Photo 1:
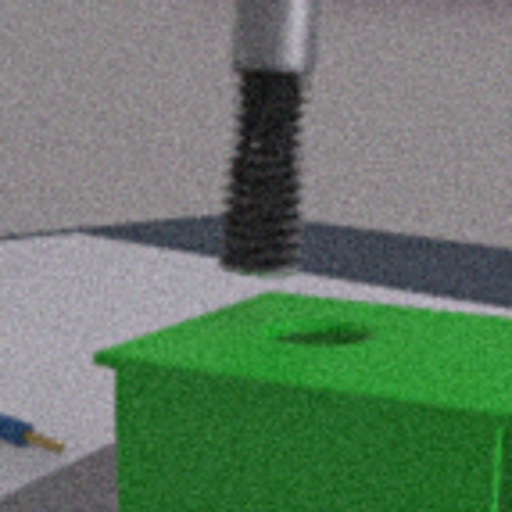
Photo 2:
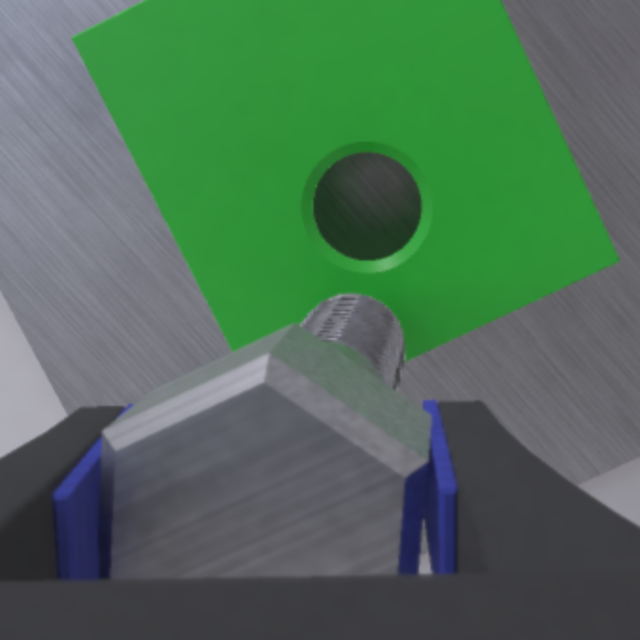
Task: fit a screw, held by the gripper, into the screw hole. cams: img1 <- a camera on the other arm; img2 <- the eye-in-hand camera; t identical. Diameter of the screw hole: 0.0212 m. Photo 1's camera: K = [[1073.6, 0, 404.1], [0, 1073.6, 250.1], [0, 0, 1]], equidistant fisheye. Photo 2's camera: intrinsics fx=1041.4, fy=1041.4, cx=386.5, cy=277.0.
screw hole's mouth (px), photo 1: [319, 331]
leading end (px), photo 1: [258, 270]
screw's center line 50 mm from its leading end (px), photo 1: [274, 51]
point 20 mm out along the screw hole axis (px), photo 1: [321, 238]
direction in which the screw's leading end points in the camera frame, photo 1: [-0.08, 0.99, 0.12]
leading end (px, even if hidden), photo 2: [353, 344]
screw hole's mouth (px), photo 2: [366, 207]
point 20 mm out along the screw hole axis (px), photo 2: [362, 216]
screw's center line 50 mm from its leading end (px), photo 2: [318, 414]
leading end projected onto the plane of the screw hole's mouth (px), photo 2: [355, 334]
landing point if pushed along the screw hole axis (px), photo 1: [258, 310]
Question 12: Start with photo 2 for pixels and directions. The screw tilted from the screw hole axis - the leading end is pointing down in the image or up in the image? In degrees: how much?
down, 1 degree
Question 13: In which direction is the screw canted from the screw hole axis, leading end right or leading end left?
right
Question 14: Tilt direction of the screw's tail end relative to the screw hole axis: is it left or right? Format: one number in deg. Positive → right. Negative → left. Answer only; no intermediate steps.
-3
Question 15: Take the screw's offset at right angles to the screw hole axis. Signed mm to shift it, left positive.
-2.2 mm
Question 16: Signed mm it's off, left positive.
2.2 mm
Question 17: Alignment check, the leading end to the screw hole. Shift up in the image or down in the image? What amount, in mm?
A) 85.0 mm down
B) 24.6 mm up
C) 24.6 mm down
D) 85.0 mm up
B
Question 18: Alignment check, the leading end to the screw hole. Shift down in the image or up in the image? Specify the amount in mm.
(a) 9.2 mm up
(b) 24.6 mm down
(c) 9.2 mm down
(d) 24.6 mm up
d
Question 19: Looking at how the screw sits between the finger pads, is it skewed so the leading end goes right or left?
right
